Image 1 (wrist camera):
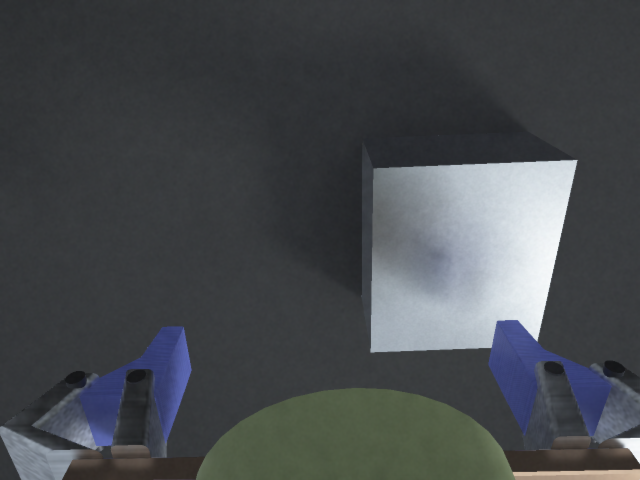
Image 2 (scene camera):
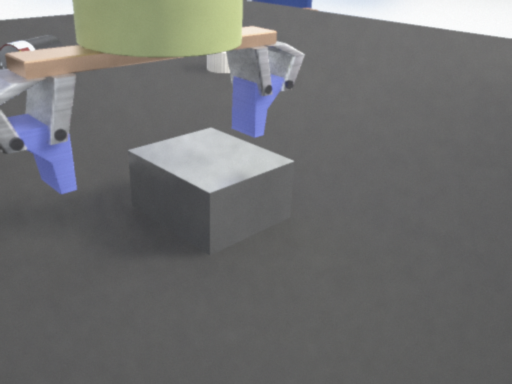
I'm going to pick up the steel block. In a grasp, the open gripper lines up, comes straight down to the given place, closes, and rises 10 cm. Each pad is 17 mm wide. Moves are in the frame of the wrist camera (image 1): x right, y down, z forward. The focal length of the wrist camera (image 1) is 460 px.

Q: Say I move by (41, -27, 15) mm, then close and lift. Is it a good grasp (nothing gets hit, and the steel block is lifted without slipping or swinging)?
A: Yes

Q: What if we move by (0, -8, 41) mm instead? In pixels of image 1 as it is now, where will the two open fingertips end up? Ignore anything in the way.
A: (217, 303) and (453, 299)

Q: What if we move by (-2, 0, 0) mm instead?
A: (180, 349) and (485, 343)

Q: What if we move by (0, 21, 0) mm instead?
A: (187, 417) and (492, 411)

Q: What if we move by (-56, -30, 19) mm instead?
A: (43, 250) and (311, 246)

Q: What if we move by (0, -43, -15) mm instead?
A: (174, 205) and (513, 199)

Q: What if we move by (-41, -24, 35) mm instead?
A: (107, 263) and (351, 258)
